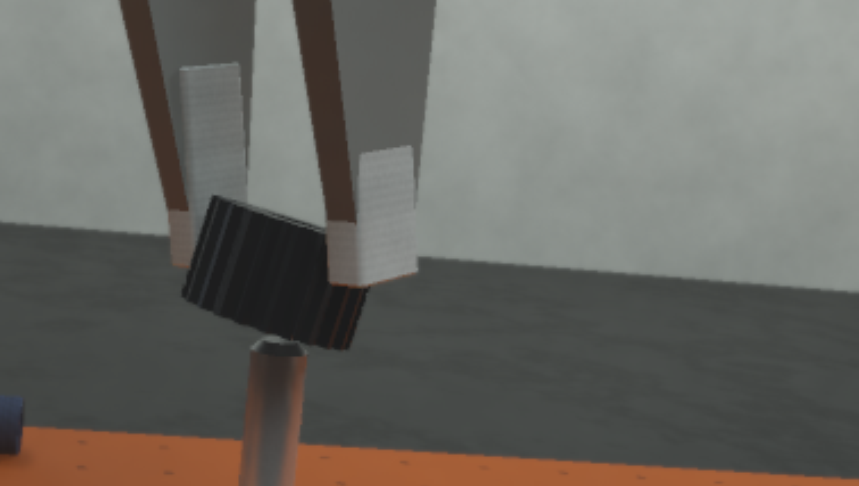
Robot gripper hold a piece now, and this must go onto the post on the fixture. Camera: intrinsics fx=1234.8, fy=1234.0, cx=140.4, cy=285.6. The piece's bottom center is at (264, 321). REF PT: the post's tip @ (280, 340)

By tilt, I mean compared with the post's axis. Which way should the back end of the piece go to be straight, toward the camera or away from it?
Toward the camera, by 3°.

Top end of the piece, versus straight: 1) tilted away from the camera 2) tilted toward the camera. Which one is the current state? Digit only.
1

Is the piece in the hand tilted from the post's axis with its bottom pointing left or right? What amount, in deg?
12° left

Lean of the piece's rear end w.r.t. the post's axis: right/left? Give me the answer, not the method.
right

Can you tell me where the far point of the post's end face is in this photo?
(280, 336)

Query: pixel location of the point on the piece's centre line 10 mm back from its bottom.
(281, 269)

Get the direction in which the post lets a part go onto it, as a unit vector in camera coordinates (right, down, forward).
[-0.08, 0.98, 0.16]

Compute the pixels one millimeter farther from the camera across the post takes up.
1.0

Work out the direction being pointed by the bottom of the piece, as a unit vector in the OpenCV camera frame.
[-0.30, 0.95, 0.12]

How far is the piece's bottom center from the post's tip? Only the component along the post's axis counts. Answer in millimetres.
4 mm

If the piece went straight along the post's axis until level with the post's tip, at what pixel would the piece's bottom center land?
(262, 341)
